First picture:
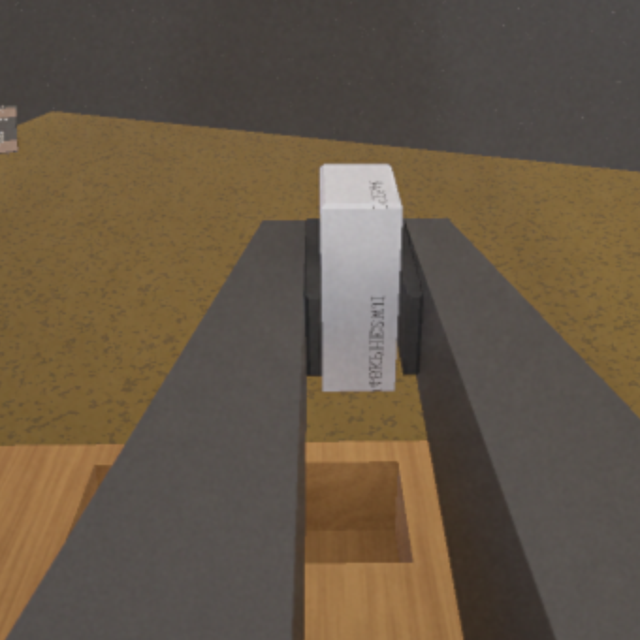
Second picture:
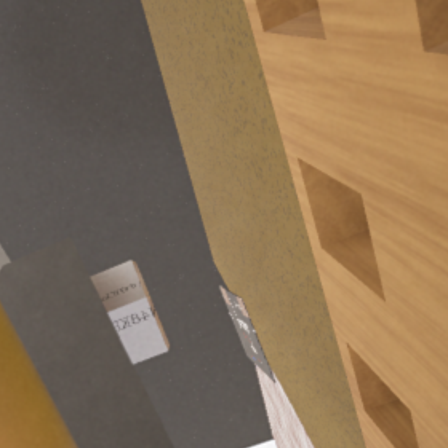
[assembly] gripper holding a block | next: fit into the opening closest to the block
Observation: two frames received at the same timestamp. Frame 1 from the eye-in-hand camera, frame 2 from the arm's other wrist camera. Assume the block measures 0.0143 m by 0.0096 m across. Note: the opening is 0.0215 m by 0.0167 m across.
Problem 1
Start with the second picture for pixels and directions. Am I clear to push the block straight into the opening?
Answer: Yes. It's lined up and straight, so slide it straight in.

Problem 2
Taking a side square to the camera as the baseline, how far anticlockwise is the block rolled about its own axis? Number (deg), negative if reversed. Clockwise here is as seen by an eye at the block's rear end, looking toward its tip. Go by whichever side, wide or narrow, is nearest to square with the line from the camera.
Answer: -27.5

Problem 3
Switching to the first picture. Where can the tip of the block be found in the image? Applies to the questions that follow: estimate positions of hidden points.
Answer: (355, 362)

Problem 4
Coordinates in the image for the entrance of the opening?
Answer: (353, 508)

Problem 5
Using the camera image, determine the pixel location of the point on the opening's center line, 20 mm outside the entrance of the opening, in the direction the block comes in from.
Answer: (354, 409)

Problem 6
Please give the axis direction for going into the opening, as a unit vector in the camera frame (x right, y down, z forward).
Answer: [0.02, 0.90, 0.44]

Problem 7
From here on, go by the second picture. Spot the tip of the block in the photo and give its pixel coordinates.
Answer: (152, 302)

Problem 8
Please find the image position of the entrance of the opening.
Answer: (338, 224)

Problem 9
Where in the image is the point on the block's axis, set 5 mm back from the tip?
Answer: (121, 314)

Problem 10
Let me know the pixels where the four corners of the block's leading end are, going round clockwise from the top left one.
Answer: (136, 262), (153, 306), (169, 345), (150, 297)

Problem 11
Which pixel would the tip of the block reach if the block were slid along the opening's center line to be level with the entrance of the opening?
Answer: (342, 227)

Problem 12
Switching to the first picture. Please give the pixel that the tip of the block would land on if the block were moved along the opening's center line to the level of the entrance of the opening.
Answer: (353, 514)
